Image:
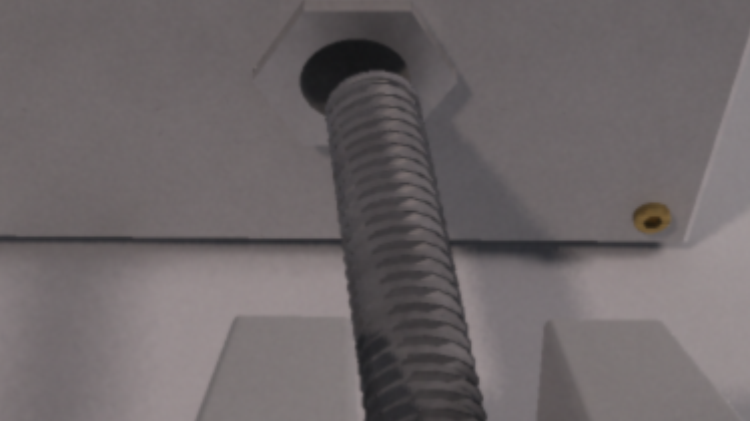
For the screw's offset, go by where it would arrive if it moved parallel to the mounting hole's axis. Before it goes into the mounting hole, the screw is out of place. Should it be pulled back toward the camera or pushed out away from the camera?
Pulled back
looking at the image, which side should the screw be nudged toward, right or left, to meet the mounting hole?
left
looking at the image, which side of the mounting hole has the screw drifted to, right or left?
right
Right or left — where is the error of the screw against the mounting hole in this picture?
Right
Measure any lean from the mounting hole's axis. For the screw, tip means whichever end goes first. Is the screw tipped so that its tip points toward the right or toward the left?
Its tip points toward the left.
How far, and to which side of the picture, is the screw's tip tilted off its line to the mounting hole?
4.7° to the left
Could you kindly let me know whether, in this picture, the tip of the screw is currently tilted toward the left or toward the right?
The tip is tilted toward the left.
